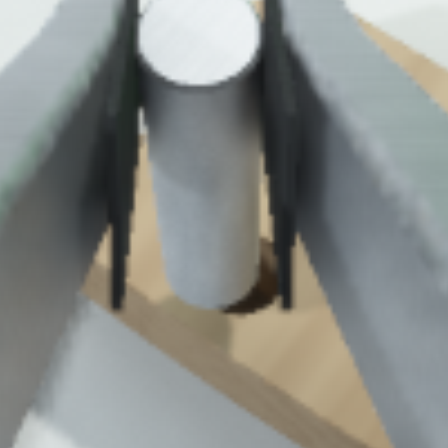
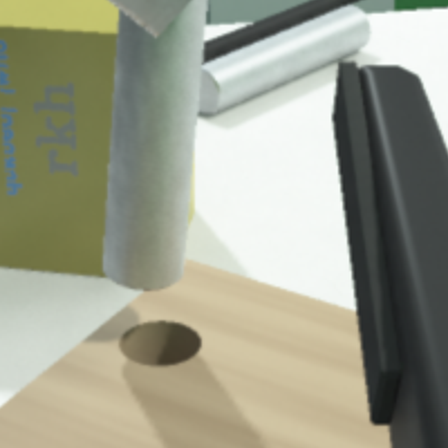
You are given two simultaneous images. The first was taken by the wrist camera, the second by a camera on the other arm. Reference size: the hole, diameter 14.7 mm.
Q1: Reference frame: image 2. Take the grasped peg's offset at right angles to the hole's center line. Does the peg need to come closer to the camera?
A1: Yes.
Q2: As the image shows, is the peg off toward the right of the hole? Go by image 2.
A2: No
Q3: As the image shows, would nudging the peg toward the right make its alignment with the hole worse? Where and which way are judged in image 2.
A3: No
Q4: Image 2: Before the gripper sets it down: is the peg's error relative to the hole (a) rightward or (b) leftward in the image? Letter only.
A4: b
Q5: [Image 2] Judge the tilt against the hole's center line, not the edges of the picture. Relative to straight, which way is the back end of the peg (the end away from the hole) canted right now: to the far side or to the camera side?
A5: Far side
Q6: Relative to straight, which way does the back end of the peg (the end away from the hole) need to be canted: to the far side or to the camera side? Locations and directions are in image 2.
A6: Camera side
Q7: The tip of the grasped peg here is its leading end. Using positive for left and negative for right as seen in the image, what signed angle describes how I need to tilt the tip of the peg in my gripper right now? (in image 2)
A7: -5°
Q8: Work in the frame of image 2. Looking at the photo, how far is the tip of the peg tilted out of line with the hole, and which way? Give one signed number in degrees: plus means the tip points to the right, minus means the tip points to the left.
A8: -5°
